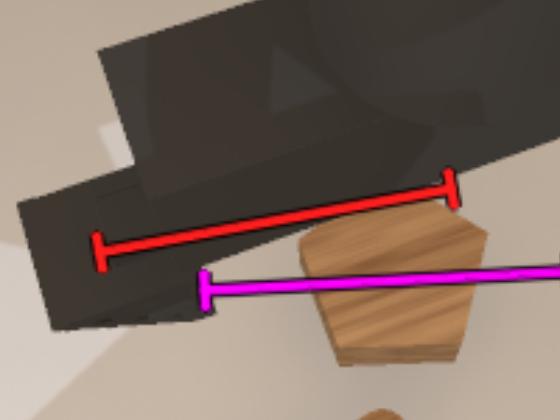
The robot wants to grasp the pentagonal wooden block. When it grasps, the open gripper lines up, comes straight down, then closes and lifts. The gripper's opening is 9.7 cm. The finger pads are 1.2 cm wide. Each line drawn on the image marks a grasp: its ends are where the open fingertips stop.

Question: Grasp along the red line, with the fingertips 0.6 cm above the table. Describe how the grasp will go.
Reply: A finger catches its edge, and pushes it aside.
